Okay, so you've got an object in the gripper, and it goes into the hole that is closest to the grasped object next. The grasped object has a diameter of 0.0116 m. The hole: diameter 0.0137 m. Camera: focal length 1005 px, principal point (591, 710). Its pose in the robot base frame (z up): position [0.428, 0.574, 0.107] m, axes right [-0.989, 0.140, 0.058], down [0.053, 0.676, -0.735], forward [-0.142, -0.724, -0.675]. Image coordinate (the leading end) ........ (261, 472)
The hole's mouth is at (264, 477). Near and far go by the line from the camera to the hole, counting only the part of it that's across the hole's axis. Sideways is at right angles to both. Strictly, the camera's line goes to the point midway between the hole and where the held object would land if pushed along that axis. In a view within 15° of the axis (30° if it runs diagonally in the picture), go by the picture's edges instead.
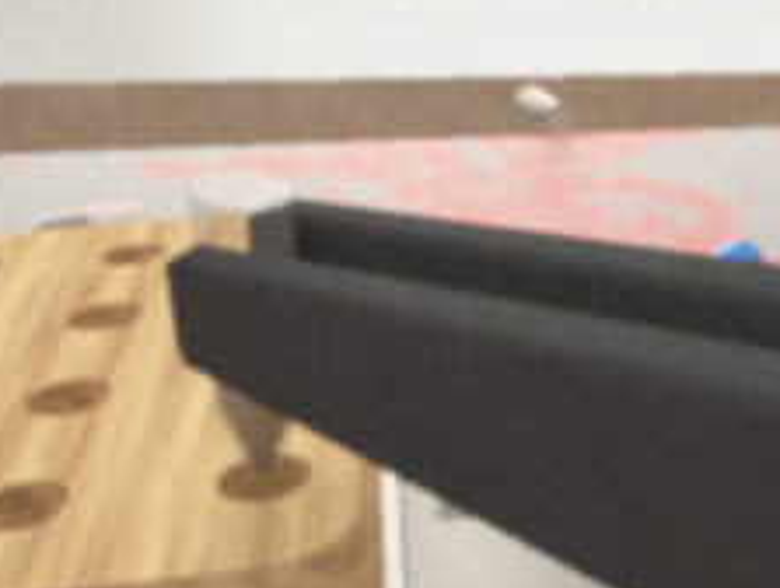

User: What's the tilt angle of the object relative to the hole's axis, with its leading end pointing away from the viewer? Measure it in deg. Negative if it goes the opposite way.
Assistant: 7
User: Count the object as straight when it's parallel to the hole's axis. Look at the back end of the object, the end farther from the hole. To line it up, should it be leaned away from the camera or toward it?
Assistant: Away
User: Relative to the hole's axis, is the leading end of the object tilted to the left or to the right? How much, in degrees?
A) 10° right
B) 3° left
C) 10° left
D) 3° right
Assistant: C
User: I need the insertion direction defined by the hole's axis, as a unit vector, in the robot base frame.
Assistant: [-0.09, 0.00, -1.00]
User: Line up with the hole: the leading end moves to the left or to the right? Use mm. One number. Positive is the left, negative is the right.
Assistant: -0.2
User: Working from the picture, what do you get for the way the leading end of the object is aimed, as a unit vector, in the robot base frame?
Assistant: [0.10, -0.08, -0.99]
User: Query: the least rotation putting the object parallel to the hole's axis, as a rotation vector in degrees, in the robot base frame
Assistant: [4, 11, 0]
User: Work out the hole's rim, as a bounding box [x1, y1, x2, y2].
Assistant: [216, 453, 312, 502]
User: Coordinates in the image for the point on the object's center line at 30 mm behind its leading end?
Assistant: (245, 263)
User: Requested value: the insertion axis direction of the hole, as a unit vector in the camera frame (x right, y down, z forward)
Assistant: [0.03, 0.73, 0.69]
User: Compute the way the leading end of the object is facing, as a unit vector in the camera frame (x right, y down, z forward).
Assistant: [-0.17, 0.68, 0.71]
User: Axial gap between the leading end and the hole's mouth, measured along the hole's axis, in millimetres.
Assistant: 0.8 mm
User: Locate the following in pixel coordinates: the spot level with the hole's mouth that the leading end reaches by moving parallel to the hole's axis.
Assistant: (263, 477)
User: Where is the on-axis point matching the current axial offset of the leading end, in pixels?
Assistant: (263, 472)
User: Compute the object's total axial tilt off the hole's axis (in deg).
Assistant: 12°
